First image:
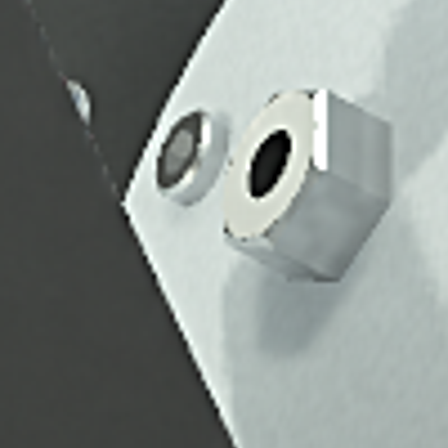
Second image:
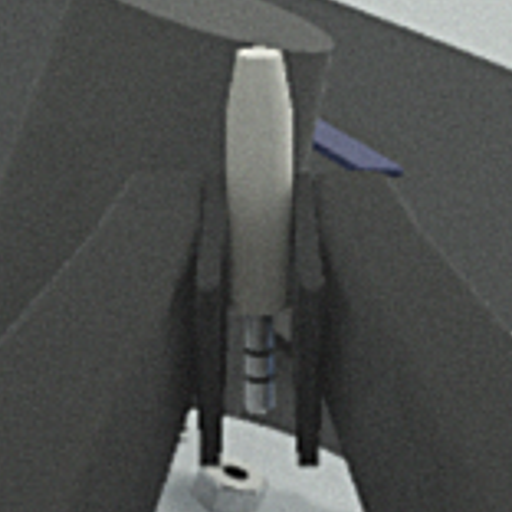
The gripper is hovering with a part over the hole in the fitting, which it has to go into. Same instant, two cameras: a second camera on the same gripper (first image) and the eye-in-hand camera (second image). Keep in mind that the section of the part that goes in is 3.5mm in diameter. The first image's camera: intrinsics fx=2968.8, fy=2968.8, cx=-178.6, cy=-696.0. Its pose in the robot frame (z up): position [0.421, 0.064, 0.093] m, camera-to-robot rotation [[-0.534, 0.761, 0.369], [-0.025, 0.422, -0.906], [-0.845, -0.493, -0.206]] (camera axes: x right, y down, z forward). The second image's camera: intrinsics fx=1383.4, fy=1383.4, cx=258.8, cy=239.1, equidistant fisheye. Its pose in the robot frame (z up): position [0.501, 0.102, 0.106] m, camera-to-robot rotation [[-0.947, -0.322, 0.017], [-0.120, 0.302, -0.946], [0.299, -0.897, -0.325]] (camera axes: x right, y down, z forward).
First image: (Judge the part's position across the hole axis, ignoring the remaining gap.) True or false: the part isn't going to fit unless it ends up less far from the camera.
False
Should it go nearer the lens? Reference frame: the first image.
No
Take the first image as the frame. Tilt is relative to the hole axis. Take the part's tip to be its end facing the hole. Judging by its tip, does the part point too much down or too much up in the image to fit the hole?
up
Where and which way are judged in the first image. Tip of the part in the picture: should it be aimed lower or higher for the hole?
lower
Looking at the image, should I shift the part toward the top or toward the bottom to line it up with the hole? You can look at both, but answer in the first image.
Shift it toward the top of the image.
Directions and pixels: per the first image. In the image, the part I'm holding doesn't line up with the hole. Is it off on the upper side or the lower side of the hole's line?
lower
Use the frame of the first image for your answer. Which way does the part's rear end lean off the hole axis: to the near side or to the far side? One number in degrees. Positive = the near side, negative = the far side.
-7
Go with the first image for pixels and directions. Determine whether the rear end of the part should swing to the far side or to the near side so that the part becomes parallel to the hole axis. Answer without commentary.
Near side
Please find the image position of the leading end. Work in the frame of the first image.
[80, 121]
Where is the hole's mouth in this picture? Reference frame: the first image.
[269, 164]
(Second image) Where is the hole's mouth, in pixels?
[235, 472]
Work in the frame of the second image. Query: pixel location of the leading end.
[259, 409]
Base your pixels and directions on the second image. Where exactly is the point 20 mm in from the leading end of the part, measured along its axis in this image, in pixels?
[259, 255]
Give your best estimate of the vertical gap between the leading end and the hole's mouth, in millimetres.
12 mm
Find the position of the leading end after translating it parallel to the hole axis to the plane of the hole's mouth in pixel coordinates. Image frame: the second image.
[230, 489]
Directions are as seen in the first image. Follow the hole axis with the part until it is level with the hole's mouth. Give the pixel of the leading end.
[280, 227]
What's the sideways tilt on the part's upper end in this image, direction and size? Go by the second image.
Left, 17°
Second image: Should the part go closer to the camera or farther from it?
Farther
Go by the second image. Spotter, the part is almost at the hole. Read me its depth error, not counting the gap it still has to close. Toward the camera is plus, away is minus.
+5 mm
